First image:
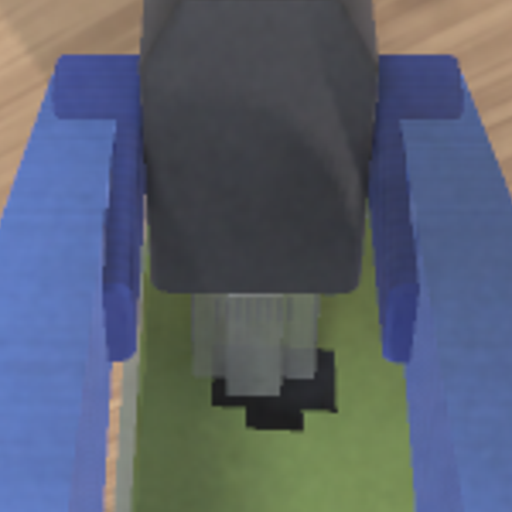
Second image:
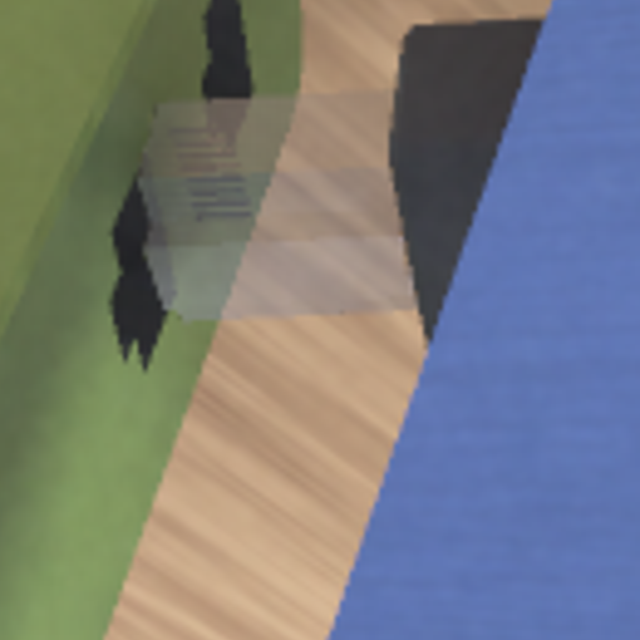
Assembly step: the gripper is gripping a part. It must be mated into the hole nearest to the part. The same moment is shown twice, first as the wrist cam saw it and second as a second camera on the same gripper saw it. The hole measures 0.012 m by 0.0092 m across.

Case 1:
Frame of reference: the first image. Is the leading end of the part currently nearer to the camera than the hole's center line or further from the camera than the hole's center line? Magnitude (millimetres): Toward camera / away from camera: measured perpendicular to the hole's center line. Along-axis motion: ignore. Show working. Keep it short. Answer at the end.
The first image: tip at (253, 352), hole at (274, 377)
The second image: tip at (165, 213), hole at (145, 263)
Let g be the gap along the axis, d the offset away from the first image's camera, and s the offset to the right in the first image
s ≈ -2.4 mm
In the first image it looks 2.0 mm out along the axis: 0.52 g + 0.86 d + 0.01 s = 2.0
In the second image it looks 0.9 mm out along the axis: 0.95 g + 0.24 d + 0.19 s = 0.9
Solving: g = 1.0 mm, d = 1.8 mm
=> Further, 1.8 mm
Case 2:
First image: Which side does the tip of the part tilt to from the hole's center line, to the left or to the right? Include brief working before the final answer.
Tip at (253, 352)
30 mm back along its center line: (256, 126)
If it were straight, that would be at (284, 159)
The difference has a component of 34.0 px to the left
At about 12.11 px/mm, that's 34.0 / 12.11 = 2.8 mm
Its rear end leans asin(2.8 / 30) = 5° that way, so its tip points to the right
=> Right
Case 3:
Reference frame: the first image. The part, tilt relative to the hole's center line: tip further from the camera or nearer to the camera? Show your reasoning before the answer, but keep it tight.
If it were straight, the part would be seen about 32° from end-on
It's seen about 39° from end-on
Its rear end leans 39 - 32 = 7° further from the camera, so its tip points nearer to the camera
=> Nearer
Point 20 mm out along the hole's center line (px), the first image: (296, 259)
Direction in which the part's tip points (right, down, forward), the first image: [0.01, 0.73, 0.68]
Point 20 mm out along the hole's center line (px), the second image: (478, 294)
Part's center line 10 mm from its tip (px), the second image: (333, 204)
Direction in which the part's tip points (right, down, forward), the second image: [-1.00, 0.05, 0.07]
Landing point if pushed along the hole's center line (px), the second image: (150, 212)
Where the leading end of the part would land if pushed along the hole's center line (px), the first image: (252, 357)
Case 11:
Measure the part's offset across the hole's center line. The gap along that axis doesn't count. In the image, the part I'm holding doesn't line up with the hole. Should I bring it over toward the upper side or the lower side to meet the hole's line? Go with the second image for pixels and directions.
lower
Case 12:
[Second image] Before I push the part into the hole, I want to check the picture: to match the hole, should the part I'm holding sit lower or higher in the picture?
lower
